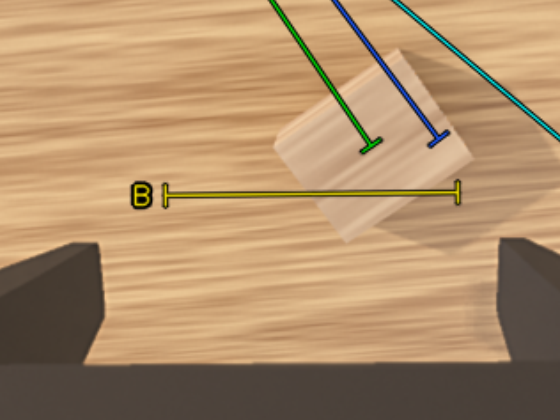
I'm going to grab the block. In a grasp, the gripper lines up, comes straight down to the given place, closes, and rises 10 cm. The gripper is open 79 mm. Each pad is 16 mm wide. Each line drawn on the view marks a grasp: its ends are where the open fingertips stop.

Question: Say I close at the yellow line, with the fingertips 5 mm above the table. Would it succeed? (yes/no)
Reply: no
